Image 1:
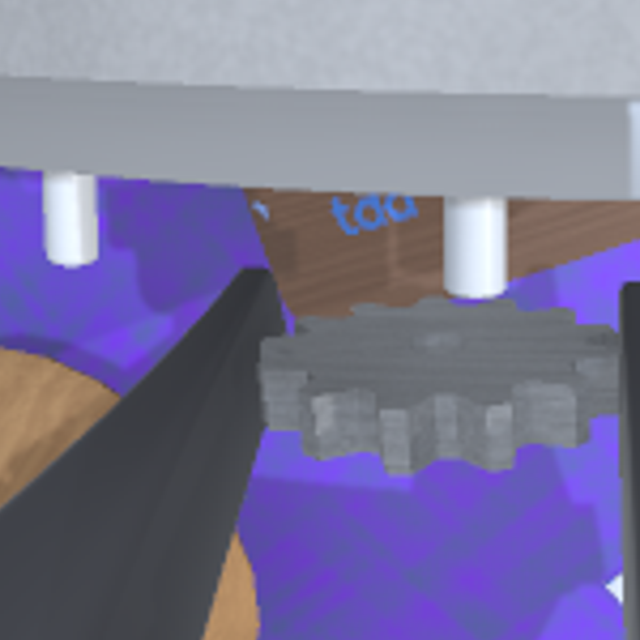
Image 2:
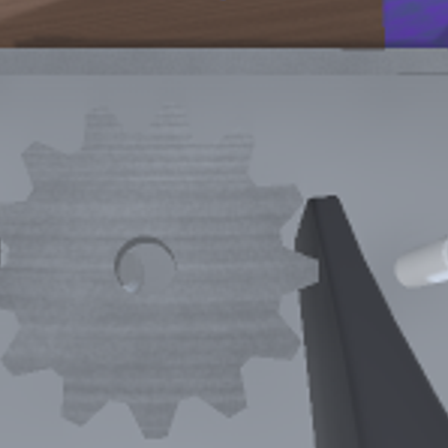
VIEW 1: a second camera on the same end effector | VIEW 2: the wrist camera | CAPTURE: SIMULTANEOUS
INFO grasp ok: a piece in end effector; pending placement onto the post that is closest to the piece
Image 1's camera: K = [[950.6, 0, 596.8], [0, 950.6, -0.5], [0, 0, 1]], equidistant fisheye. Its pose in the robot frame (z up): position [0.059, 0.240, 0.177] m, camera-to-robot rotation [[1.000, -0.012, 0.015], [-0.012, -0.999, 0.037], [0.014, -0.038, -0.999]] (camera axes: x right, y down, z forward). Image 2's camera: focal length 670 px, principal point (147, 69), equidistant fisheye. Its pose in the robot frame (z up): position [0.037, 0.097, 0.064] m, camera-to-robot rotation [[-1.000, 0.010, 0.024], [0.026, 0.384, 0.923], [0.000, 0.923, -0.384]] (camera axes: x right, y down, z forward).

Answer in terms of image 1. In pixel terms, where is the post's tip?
(474, 292)
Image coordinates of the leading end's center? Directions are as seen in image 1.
(438, 343)
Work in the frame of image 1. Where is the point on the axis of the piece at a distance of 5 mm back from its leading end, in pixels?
(440, 378)
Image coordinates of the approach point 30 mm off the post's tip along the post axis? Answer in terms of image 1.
(478, 490)
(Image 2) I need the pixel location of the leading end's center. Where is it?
(147, 270)
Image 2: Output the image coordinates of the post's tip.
(117, 267)
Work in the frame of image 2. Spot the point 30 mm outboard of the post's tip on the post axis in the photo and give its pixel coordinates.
(106, 242)
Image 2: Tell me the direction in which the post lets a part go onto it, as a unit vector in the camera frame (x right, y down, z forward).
[0.00, 0.38, 0.92]
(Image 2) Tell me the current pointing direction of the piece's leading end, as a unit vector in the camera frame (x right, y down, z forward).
[0.03, 0.38, 0.93]
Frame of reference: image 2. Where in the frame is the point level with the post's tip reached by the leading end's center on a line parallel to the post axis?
(147, 274)
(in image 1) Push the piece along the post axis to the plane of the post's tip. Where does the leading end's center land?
(437, 293)
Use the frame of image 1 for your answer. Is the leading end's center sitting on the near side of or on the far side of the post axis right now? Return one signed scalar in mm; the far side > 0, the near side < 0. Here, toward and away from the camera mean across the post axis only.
-1
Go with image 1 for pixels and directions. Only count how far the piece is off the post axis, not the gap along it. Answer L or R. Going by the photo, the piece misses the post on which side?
L
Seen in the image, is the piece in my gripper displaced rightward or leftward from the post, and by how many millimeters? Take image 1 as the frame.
Leftward, 5 mm
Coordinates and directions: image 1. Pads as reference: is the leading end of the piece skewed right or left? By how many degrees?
Left, 2°
